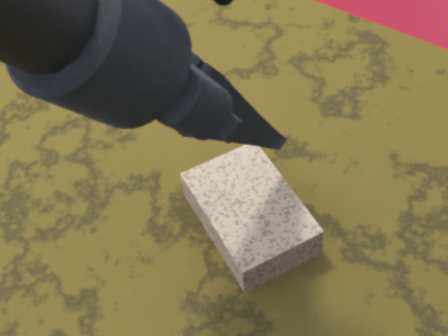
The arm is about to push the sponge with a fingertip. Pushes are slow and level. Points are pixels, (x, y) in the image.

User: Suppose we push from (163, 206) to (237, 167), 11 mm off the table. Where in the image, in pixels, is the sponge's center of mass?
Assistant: (250, 212)

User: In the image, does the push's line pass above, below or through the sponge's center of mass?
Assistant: Above it

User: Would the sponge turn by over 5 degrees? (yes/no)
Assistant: yes
